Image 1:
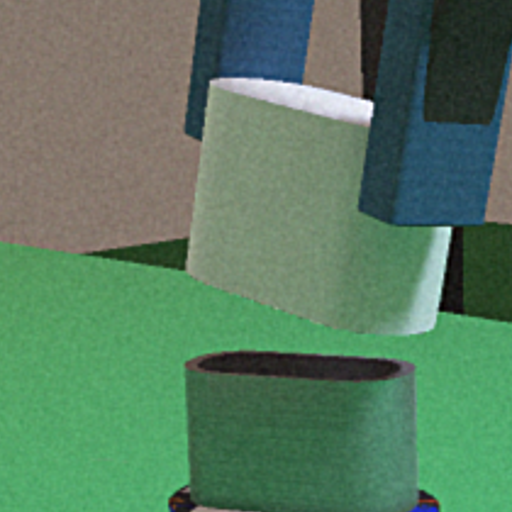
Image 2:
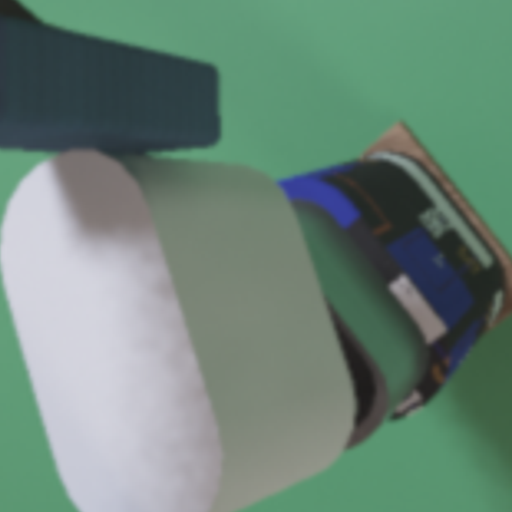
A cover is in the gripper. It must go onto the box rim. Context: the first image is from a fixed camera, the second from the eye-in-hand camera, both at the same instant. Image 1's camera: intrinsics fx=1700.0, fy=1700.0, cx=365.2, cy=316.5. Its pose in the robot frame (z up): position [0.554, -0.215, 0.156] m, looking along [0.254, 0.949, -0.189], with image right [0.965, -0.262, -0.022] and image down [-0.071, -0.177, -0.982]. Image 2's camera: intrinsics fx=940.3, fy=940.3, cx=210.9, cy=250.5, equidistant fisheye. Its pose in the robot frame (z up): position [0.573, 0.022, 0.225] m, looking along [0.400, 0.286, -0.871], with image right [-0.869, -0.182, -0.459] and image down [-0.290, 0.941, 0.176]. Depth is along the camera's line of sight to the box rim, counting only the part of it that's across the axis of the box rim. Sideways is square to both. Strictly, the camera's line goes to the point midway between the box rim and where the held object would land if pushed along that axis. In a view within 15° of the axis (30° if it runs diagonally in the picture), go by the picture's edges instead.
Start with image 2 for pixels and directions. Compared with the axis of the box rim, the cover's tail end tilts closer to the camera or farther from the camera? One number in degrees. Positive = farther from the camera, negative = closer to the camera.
1.1
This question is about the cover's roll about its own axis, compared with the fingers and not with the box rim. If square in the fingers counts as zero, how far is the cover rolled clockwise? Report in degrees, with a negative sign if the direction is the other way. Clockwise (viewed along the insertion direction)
-19.0
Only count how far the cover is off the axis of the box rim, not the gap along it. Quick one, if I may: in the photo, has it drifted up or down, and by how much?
Up, 4 mm
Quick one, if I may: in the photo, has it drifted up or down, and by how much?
Up, 4 mm
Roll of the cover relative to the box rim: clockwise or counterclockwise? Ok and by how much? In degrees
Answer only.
Clockwise, 16.2 deg
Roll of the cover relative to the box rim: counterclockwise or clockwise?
Clockwise
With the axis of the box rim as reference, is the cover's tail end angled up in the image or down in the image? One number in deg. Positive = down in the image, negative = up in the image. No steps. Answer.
-10.6
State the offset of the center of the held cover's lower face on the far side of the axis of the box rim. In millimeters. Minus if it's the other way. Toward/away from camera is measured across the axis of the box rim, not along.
-4
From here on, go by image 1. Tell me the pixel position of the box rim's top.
(298, 365)
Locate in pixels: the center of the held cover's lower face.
(308, 296)
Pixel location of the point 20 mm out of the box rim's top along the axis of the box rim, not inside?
(295, 255)
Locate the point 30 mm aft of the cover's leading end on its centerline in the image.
(333, 128)
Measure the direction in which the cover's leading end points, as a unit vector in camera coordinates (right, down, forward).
[-0.15, 0.96, 0.25]
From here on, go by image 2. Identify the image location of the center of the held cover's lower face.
(251, 323)
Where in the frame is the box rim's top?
(284, 336)
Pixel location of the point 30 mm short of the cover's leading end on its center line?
(121, 344)
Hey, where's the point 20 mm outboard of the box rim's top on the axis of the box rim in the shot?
(229, 372)
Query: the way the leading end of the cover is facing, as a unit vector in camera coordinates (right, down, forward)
[0.56, -0.03, 0.83]
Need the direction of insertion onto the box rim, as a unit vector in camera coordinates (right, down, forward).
[0.46, -0.18, 0.87]
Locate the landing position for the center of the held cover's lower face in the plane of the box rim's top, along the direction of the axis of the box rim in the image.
(287, 302)
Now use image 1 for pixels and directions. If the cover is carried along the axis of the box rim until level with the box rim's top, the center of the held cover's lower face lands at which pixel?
(310, 371)
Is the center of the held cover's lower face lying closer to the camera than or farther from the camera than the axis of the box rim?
Closer
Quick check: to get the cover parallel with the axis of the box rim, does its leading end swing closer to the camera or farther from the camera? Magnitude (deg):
Closer, 4.3 deg
